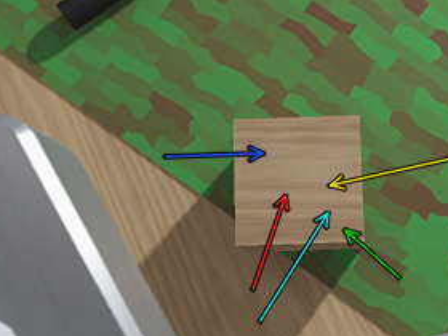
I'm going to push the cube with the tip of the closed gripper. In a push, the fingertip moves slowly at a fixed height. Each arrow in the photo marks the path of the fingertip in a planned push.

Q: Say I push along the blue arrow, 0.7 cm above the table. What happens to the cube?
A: It slides, and turns clockwise by about 15° (seen from above).
